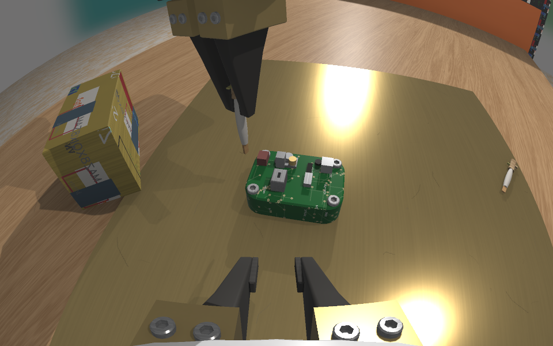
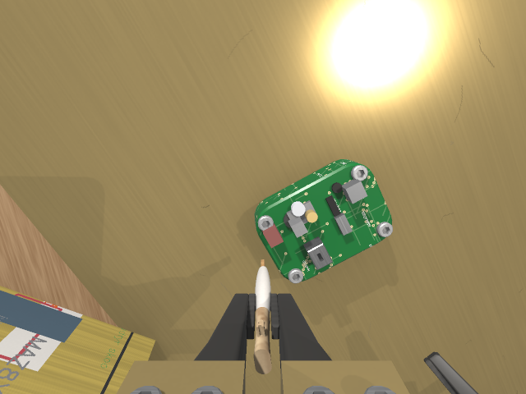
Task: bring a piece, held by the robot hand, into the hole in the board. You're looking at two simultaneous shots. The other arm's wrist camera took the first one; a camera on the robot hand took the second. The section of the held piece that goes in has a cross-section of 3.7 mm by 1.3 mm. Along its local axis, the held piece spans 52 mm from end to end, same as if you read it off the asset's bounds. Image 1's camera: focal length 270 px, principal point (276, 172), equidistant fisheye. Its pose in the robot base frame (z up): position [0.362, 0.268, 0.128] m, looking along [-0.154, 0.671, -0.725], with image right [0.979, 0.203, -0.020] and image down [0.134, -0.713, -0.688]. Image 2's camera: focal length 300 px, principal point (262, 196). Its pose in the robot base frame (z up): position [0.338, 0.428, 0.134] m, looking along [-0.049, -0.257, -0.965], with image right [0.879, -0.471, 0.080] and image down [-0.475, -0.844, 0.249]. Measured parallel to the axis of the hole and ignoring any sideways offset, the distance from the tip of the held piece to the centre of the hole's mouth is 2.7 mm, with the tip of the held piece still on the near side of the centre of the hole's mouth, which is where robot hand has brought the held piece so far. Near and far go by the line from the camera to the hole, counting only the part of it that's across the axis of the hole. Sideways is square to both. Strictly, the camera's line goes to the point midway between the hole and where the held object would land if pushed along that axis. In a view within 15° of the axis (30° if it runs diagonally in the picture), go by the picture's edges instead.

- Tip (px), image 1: (246, 152)
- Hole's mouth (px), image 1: (279, 175)
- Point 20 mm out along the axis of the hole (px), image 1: (278, 146)
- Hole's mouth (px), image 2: (320, 257)
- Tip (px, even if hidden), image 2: (263, 262)
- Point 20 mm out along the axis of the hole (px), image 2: (335, 282)
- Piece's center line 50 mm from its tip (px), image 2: (262, 354)
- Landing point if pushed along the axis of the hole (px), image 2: (262, 259)
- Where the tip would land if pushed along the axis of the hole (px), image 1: (246, 156)
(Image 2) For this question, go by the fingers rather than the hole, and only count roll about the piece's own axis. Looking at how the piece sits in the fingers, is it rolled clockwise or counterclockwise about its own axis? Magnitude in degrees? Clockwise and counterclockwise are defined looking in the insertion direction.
Hard to tell from this view: somewhere between 6 degrees clockwise and 23 degrees counterclockwise. I'd look again from closer, or from another side.
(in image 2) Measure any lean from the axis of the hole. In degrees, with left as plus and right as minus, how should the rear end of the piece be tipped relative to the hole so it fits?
-4°
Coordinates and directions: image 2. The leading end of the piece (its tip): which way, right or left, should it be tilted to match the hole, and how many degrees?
Left, 4°
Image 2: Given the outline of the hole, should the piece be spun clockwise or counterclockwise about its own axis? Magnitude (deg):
Unclear from this view: probably between 11 degrees counterclockwise and 41 degrees counterclockwise. I'd look again from closer, or from another side.
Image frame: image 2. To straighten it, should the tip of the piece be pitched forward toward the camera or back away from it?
The tip should be pitched forward toward the camera.
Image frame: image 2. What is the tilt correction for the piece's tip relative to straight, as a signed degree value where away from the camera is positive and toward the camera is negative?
-3°
